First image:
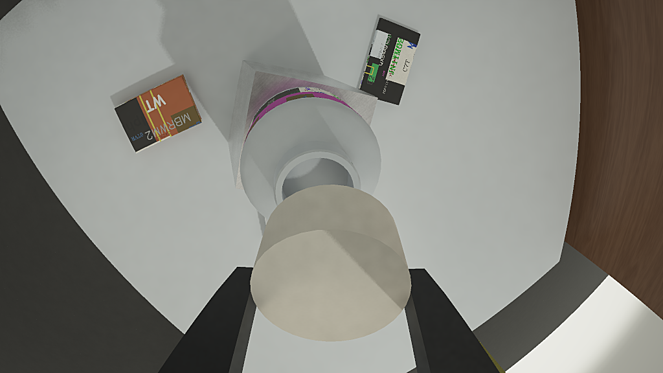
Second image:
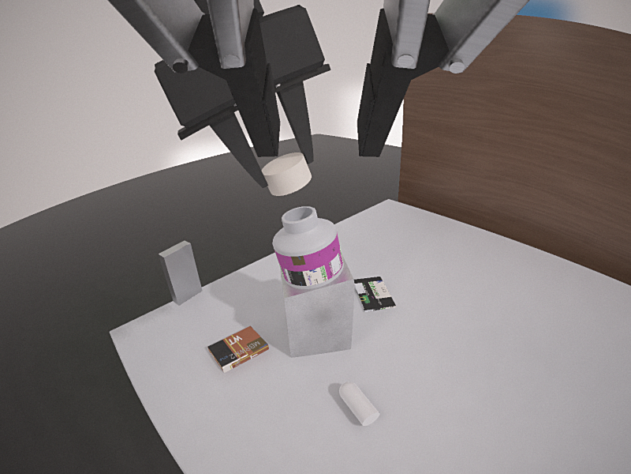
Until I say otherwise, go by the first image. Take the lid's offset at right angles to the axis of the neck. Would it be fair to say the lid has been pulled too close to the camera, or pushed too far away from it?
pushed
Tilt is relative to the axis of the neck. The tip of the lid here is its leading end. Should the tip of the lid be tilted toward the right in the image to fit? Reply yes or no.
no
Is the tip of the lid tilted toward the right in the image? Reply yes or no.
yes
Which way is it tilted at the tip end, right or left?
right
